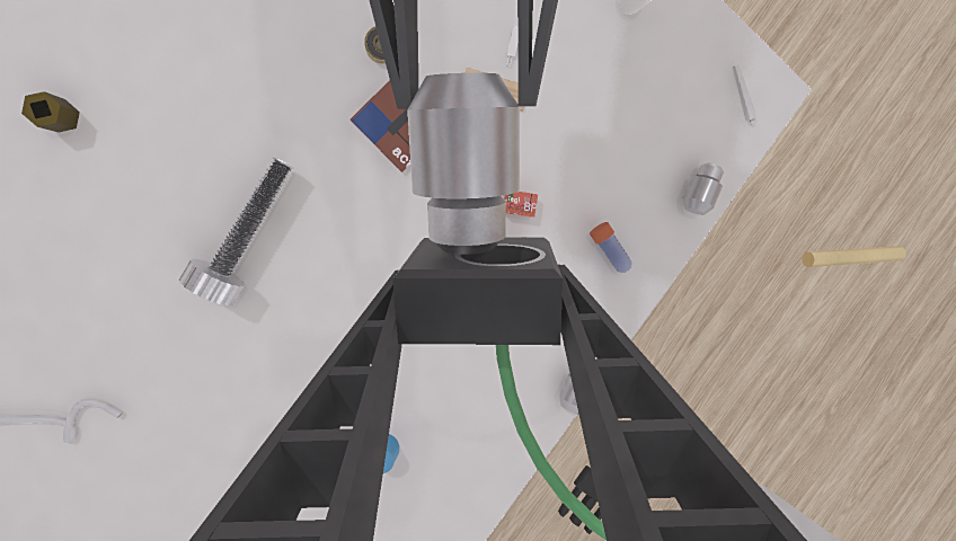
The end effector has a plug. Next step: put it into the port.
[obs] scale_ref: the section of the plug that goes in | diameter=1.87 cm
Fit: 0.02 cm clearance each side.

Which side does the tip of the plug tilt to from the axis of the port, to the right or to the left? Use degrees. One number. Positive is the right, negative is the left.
0.3
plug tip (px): (467, 247)
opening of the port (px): (500, 254)
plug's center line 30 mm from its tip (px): (464, 119)
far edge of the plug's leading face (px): (468, 241)
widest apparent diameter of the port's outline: 79 px
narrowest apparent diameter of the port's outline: 19 px
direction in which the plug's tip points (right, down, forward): [0.03, 0.95, 0.30]
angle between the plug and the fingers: 2.0°
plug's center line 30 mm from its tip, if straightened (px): (464, 119)
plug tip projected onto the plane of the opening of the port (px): (467, 252)
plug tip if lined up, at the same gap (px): (500, 249)
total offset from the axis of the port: 8.2 mm
